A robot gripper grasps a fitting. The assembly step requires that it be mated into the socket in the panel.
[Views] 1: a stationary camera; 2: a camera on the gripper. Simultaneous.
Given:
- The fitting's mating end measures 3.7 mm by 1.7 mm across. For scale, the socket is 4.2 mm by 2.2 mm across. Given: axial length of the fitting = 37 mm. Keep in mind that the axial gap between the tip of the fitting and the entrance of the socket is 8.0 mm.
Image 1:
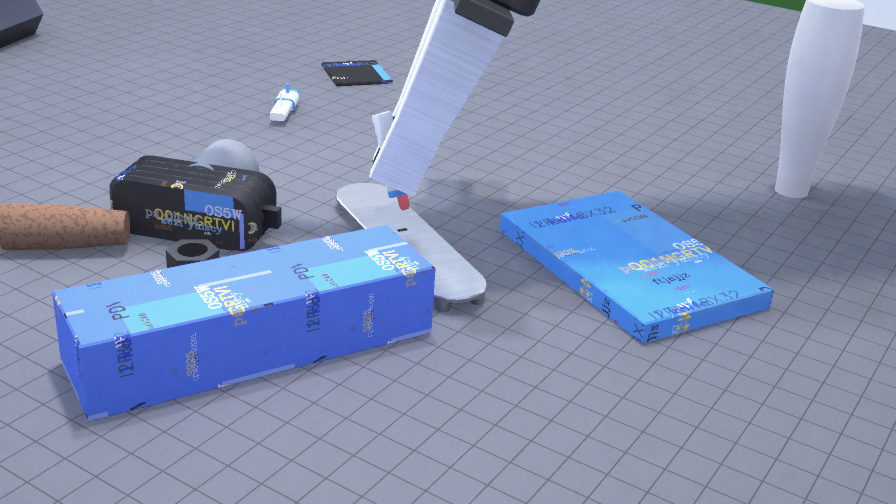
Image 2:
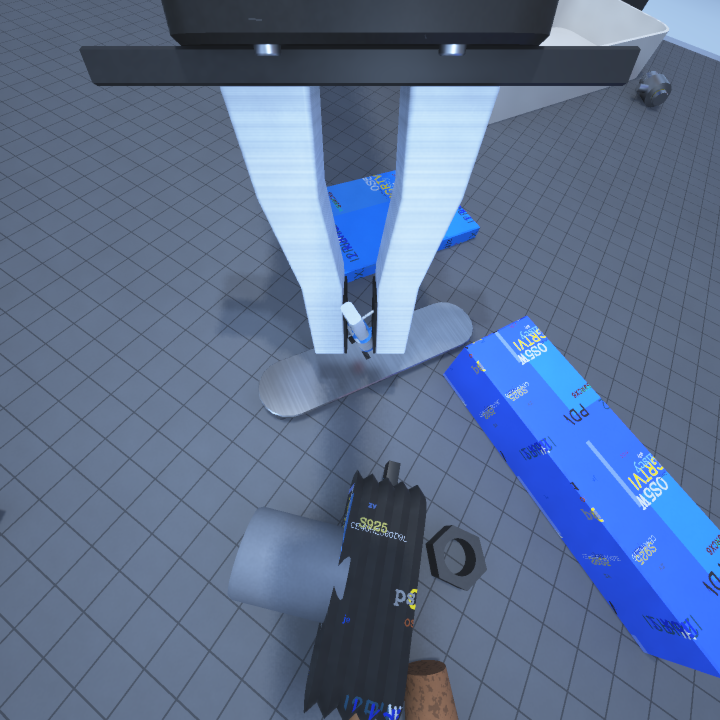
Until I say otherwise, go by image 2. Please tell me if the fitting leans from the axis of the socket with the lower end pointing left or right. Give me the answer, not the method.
right
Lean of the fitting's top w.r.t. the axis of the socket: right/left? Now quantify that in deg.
10 degrees left
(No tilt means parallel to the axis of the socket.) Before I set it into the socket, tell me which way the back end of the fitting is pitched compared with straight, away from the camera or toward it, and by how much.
Toward the camera by 20°
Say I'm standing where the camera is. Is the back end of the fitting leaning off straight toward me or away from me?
Toward
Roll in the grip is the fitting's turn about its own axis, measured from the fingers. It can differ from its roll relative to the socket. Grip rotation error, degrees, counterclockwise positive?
+32°
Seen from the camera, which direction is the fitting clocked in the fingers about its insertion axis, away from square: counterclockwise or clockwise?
counterclockwise
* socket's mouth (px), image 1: (402, 229)
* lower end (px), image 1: (405, 209)
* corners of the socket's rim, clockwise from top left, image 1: (396, 229), (406, 227), (408, 230), (398, 232)
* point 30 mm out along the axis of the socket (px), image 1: (405, 156)
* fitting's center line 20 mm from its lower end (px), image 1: (392, 158)
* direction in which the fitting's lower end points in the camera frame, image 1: [0.23, 0.95, 0.22]
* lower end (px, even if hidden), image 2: (366, 343)
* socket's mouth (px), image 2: (366, 354)
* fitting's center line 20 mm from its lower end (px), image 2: (358, 329)
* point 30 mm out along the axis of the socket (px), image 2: (378, 312)
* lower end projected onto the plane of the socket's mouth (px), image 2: (363, 352)
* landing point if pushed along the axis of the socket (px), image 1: (404, 228)
